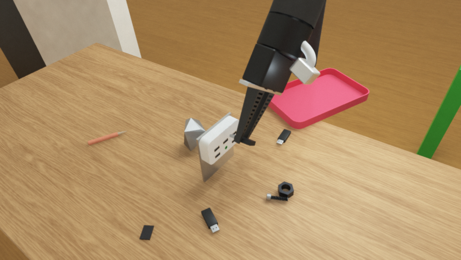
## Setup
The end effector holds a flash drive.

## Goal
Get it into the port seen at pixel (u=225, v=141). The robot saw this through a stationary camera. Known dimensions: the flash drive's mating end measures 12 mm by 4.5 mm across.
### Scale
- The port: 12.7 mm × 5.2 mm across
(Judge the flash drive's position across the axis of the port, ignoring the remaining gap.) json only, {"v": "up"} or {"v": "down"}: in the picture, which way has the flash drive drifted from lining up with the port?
{"v": "up"}

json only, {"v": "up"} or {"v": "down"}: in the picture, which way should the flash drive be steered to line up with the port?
{"v": "down"}

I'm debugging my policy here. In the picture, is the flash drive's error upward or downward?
Upward

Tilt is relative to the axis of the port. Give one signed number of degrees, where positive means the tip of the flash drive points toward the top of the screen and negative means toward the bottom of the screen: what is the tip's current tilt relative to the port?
-5

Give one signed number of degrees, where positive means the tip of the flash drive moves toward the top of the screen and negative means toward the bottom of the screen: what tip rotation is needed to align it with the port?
5
